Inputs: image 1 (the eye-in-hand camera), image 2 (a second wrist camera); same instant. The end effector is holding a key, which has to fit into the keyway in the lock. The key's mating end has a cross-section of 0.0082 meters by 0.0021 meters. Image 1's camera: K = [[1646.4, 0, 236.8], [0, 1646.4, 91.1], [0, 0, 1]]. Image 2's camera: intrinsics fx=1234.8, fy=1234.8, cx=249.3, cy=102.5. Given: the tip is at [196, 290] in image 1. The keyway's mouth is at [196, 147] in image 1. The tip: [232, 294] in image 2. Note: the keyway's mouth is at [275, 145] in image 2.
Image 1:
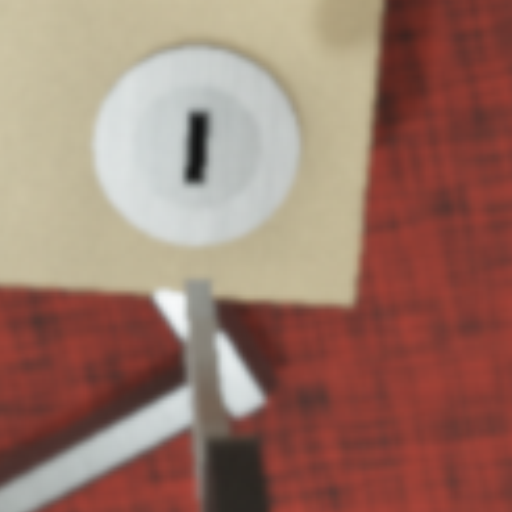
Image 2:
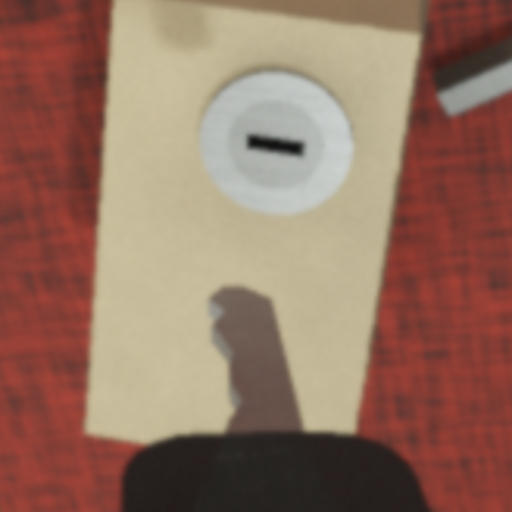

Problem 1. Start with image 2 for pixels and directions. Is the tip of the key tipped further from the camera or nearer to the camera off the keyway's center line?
Further
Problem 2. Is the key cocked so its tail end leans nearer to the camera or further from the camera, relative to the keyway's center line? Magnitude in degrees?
7° nearer
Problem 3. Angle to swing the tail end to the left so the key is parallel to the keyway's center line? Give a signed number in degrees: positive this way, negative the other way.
12
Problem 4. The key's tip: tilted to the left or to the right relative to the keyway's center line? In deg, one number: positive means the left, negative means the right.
12
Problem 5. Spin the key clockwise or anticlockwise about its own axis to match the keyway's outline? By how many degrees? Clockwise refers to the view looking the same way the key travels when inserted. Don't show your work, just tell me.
3° clockwise
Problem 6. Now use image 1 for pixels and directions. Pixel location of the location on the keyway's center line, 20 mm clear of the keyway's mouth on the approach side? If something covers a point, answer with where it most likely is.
[196, 203]
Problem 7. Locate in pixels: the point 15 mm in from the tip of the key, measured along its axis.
[208, 401]
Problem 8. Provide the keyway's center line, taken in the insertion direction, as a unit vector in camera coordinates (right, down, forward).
[-0.02, -0.24, 0.97]
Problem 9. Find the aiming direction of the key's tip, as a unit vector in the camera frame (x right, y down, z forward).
[-0.08, -0.45, 0.89]
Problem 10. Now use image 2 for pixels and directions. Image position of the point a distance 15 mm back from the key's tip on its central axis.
[245, 361]
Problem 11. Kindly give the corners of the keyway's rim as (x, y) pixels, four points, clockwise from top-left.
[247, 133], [305, 141], [303, 157], [245, 148]
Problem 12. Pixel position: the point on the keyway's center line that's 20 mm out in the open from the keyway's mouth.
[258, 205]
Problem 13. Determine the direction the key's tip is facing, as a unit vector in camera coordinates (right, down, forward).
[-0.10, -0.31, 0.95]
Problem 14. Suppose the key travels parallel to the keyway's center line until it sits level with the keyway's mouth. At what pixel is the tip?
[276, 144]
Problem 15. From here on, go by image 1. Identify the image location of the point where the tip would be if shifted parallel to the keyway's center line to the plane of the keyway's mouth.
[197, 148]
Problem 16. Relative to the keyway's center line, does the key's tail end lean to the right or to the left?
Right
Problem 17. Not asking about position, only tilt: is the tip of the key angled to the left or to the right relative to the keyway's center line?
Left
